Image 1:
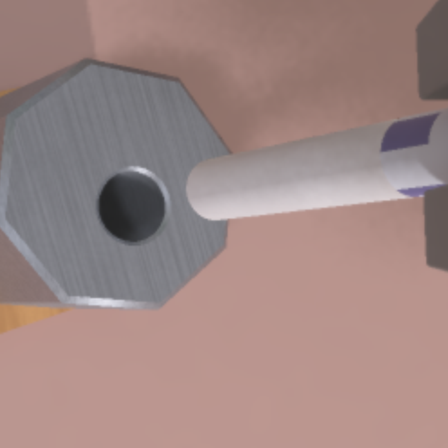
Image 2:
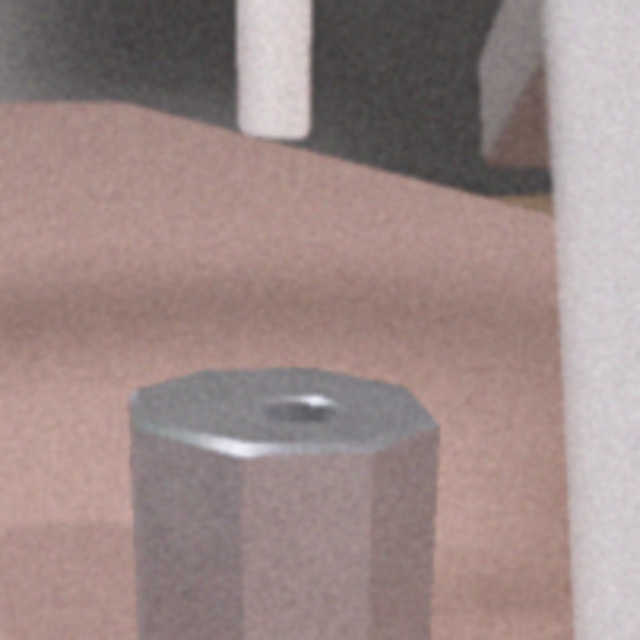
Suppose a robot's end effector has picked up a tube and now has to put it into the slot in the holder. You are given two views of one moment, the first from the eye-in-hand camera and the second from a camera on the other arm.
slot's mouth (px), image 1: (134, 206)
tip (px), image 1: (211, 189)
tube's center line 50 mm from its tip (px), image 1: (415, 156)
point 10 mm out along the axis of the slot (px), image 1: (158, 202)
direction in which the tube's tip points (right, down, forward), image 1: [-0.60, 0.06, 0.80]
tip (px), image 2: (274, 133)
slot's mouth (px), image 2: (300, 409)
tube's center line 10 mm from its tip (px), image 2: (274, 52)
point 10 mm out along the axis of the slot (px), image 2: (300, 339)
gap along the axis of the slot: 37.2 mm
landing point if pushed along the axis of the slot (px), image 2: (274, 410)
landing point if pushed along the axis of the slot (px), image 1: (113, 206)
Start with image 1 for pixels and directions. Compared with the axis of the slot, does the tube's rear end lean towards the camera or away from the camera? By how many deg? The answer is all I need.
0°
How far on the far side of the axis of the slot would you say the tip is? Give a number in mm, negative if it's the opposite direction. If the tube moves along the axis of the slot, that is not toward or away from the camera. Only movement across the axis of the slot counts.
-3.8
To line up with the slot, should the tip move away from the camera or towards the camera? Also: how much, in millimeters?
away, 3.8 mm
